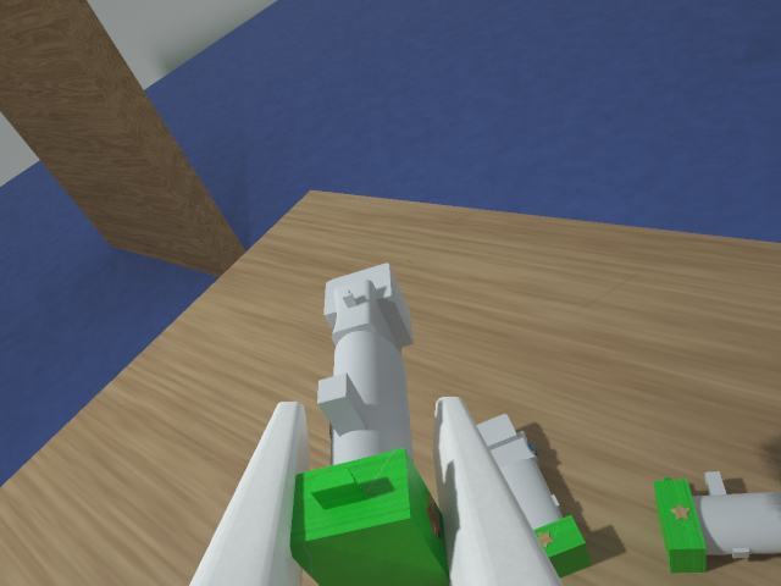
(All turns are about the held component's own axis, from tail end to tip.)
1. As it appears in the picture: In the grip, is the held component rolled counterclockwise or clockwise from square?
counterclockwise
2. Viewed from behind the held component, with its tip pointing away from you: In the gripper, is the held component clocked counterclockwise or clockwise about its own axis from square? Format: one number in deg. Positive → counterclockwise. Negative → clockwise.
19
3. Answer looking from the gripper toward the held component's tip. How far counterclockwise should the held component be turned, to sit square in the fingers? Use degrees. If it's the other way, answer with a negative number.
-19
